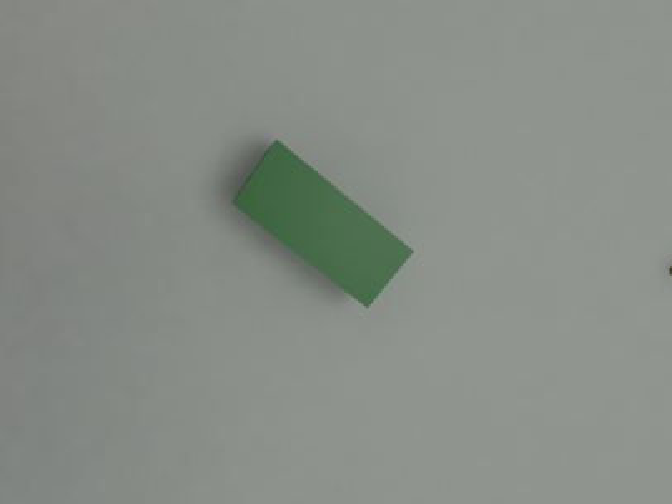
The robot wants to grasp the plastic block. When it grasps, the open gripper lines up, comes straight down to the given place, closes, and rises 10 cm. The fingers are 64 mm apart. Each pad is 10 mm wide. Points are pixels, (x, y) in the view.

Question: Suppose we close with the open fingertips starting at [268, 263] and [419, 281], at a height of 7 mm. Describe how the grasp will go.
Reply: It slips out as the fingers close.
